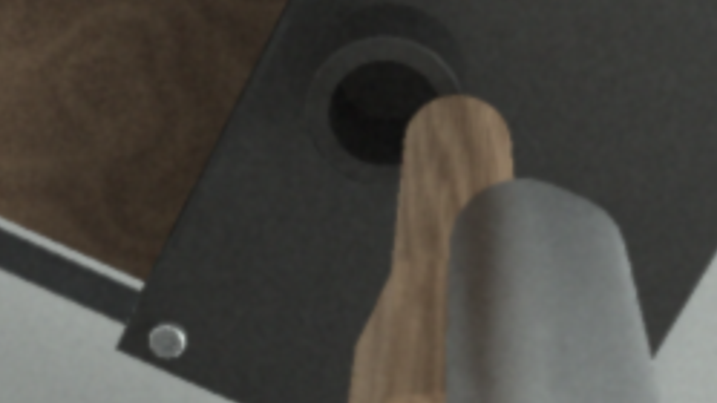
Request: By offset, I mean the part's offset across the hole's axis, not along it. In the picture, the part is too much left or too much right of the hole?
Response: Too much right

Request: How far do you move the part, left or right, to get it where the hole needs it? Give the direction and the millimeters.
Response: 8.7 mm left

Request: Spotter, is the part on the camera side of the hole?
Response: No
